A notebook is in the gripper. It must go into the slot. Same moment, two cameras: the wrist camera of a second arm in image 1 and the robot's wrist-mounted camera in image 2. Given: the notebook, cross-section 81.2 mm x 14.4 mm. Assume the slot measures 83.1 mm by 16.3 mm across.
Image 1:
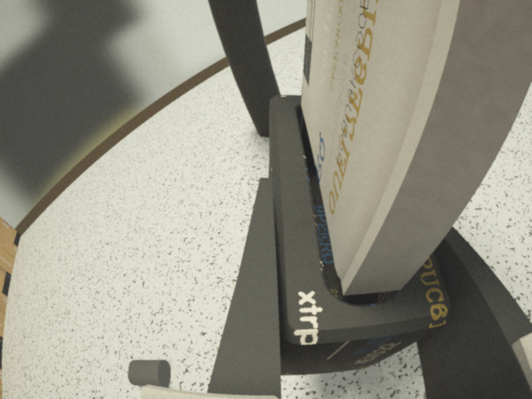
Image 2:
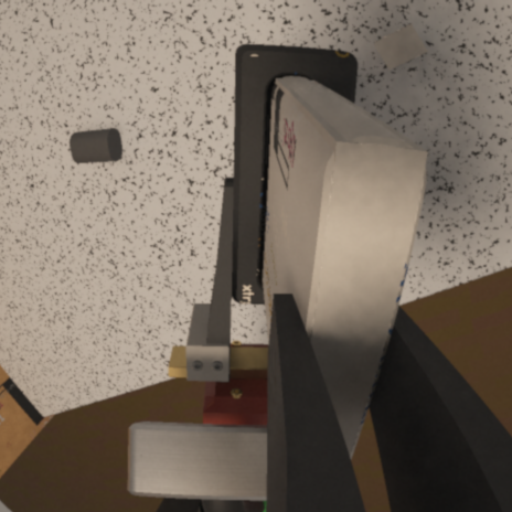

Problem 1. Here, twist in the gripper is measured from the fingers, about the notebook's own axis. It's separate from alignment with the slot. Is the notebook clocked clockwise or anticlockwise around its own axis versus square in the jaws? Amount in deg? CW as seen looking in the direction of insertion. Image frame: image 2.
0°

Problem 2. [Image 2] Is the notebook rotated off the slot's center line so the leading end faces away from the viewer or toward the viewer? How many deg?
0°

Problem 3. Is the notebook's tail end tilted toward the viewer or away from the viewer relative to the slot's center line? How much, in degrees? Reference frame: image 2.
0°
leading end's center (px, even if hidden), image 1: (337, 159)
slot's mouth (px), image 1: (334, 165)
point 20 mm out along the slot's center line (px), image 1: (347, 104)
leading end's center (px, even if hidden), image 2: (288, 193)
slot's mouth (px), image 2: (285, 192)
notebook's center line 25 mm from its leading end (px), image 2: (296, 221)
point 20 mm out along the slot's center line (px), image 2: (292, 214)
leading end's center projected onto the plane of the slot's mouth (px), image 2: (287, 191)
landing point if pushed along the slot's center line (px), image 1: (336, 164)

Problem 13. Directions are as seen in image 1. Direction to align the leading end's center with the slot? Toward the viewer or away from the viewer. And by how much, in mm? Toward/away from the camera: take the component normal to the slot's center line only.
0.7 mm toward
